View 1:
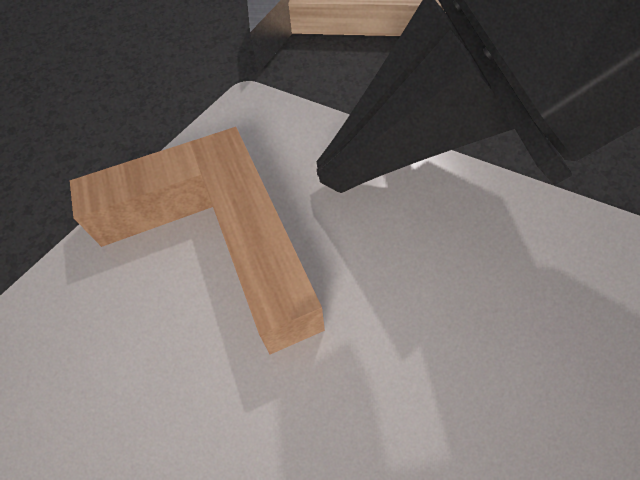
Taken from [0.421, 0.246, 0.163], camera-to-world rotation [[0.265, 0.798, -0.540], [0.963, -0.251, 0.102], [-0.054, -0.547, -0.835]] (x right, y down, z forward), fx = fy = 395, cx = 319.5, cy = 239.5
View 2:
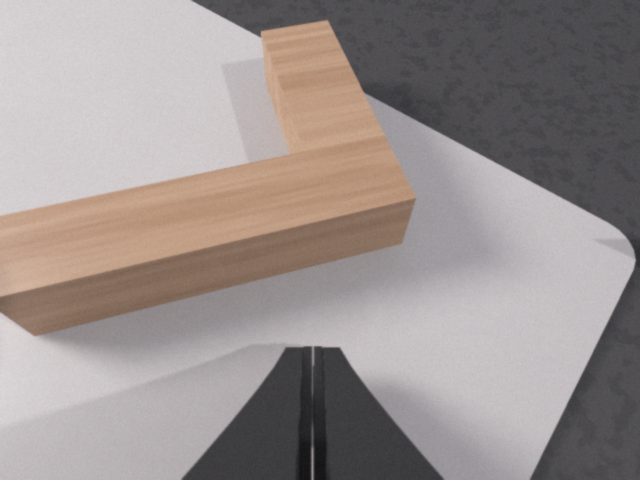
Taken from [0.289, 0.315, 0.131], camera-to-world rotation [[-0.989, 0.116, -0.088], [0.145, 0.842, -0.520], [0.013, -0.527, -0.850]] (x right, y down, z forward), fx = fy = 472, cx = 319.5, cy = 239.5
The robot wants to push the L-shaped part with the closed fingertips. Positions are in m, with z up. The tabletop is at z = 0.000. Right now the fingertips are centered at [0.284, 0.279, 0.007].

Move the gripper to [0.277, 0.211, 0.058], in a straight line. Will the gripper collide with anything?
No.

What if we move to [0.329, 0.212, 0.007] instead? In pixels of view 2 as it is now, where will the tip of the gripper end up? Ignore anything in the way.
[146, 188]

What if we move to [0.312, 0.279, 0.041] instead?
[168, 343]
